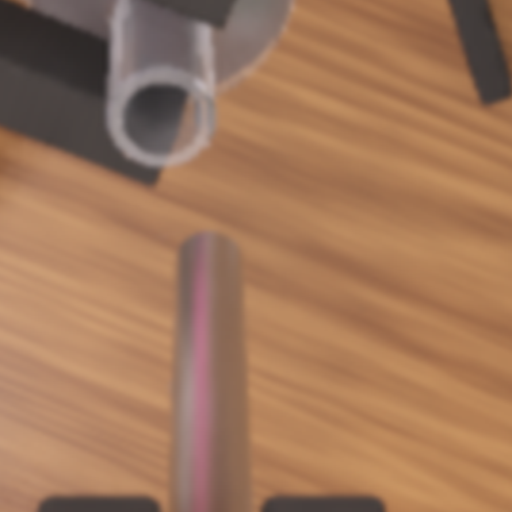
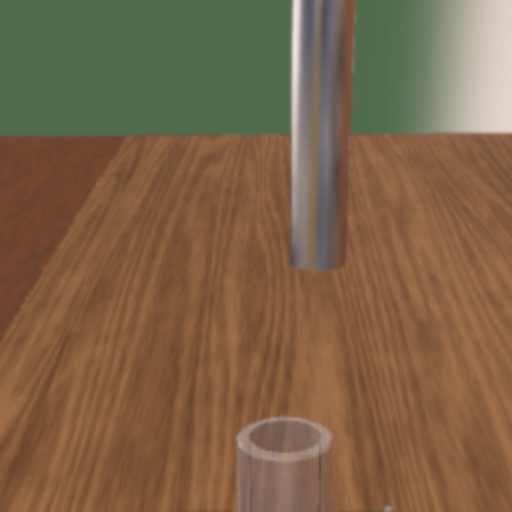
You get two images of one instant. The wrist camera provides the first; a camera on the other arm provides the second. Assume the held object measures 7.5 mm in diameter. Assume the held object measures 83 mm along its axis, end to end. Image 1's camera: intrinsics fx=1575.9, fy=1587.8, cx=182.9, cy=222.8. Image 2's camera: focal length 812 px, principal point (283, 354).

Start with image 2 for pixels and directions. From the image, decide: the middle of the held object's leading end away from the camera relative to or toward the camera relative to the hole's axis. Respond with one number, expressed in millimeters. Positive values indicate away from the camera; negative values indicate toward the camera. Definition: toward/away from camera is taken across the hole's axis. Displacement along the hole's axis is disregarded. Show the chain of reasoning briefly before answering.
Image 2: tip at (317, 262), hole at (285, 436)
Image 1: tip at (208, 261), hole at (161, 119)
Let g be the gap along the axis, d the offset away from image 2's camera, and s the offset to the right in image 2
s ≈ 4.1 mm
In image 2 it looks 22.9 mm out along the axis: 0.9 g + 0.44 d - 0.01 s = 22.9
In image 1 it looks 5.0 mm across the axis (right is positive): 0.92 d - 0.39 s = 5.0
Solving: g = 22.0 mm, d = 7.2 mm
So: 7.2
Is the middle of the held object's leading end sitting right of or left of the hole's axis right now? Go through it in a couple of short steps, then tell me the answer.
Tip at (317, 262), hole at (285, 436)
Gap along the axis ≈ 22.0 mm
Pushed straight in, it lands at (315, 413)
Its miss has a component of 29.9 px right
Scale that way ≈ 7.25 px/mm
Offset = 29.9 / 7.25 = 4.1 mm
So: Right
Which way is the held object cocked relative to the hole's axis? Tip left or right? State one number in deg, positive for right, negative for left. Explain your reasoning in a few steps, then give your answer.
Tip at (317, 262)
30 mm back along its center line: (323, 18)
If it were straight, that would be at (321, 18)
The difference has a component of 2.4 px right
At about 8.39 px/mm, that's 2.4 / 8.39 = 0.3 mm
Its back end leans asin(0.3 / 30) = 1° that way, so its tip points left
So: -1
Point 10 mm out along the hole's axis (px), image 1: (162, 157)
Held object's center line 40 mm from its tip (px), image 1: (210, 497)
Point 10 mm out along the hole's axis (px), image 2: (285, 366)
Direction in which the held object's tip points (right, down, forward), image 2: [-0.01, 0.93, 0.37]
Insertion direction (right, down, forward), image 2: [0.00, 0.94, 0.35]
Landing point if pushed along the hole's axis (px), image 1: (203, 168)
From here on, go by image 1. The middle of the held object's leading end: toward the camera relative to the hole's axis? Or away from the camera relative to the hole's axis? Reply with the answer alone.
Away
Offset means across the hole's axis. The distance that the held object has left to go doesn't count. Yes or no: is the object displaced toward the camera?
No
